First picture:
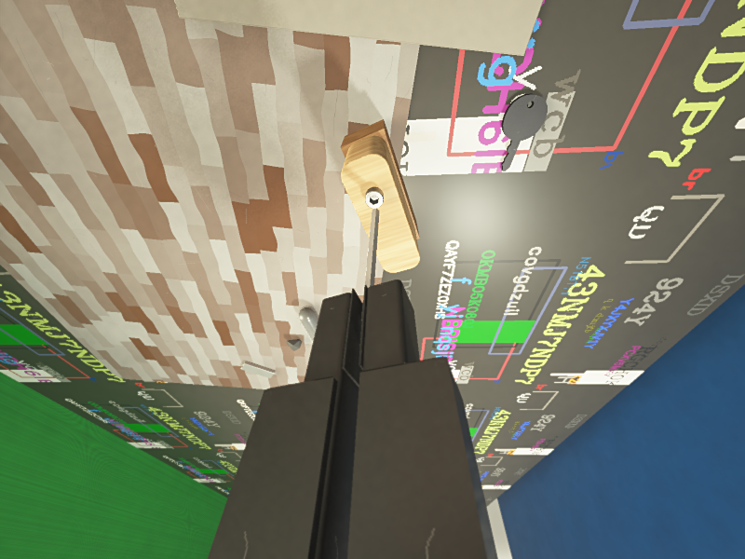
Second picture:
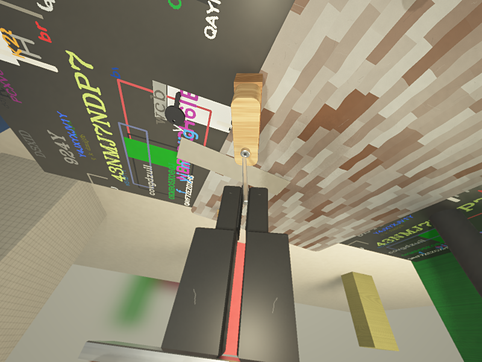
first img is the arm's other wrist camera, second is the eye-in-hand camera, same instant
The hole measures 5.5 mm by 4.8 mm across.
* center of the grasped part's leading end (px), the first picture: (375, 211)
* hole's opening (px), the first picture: (374, 200)
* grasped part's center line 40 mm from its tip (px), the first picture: (370, 269)
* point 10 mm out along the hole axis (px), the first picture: (373, 208)
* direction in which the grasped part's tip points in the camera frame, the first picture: [0.06, -0.80, 0.60]
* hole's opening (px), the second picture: (245, 154)
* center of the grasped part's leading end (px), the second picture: (244, 158)
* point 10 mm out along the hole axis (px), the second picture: (244, 160)
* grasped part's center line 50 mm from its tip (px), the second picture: (245, 189)
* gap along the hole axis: 9.2 mm
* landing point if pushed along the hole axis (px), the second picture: (244, 153)
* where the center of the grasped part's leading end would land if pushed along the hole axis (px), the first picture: (375, 203)
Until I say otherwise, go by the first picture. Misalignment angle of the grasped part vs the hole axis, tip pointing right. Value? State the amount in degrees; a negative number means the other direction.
1
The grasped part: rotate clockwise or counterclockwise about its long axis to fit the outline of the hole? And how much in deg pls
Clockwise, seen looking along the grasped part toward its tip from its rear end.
Can't tell exactly from this view: probably between 13° clockwise and 17° counterclockwise. A closer look or another angle would help.
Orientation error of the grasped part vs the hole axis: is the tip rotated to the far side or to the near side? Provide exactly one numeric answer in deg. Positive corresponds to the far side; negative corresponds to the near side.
-11
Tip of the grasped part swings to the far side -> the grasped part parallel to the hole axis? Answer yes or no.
yes
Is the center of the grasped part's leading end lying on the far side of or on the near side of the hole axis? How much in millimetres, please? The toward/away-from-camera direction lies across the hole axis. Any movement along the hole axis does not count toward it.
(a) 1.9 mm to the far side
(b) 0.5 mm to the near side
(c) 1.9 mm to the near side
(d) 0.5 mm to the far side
a
